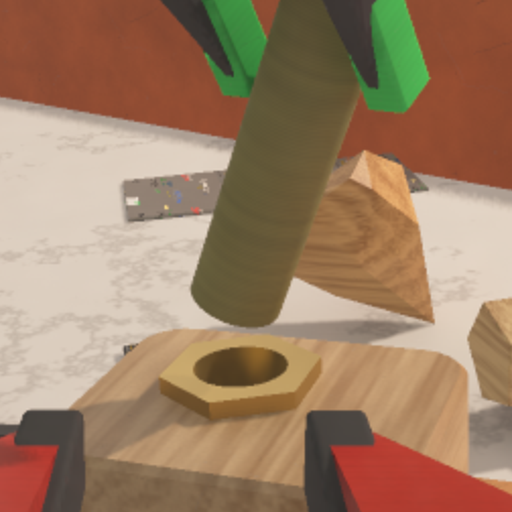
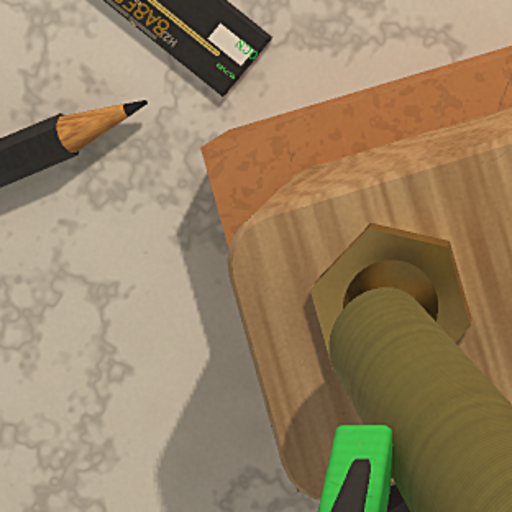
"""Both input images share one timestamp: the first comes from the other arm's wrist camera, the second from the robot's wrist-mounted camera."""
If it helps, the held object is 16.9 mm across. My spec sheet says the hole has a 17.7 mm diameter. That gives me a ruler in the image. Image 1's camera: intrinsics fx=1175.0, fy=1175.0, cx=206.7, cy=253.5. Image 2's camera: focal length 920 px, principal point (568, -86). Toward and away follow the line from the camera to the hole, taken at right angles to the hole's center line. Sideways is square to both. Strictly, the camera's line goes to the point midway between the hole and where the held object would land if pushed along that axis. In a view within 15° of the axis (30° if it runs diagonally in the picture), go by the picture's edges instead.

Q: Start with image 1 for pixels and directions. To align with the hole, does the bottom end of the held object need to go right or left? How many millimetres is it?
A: 0.0 mm
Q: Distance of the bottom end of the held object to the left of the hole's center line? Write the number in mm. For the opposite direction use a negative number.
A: 0.0
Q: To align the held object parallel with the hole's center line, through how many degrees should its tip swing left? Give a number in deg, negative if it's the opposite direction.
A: -19
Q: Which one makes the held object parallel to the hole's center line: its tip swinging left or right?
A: right
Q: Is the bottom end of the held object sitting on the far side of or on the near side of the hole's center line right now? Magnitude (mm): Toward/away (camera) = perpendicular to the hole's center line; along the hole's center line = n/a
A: 0.0 mm
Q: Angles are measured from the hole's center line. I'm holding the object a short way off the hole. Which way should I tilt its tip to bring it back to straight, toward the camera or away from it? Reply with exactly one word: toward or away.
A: toward
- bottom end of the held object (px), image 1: (235, 298)
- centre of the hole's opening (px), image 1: (240, 366)
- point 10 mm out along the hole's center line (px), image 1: (236, 316)
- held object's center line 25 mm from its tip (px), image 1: (275, 181)
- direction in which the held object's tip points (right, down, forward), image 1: [-0.26, 0.82, 0.52]
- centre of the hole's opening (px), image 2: (390, 308)
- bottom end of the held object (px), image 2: (378, 338)
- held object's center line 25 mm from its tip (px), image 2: (421, 397)
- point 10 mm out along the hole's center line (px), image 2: (382, 330)
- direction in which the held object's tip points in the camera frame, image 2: [-0.43, 0.07, 0.90]
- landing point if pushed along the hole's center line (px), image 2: (390, 308)
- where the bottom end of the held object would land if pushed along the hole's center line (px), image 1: (240, 366)
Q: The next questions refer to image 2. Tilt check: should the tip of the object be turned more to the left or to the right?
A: right
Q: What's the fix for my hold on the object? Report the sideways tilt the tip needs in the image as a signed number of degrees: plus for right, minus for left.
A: 21°
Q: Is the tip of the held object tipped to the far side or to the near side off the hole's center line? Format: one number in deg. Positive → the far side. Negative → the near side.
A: 11
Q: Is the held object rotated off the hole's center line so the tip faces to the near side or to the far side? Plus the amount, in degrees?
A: 11° to the far side
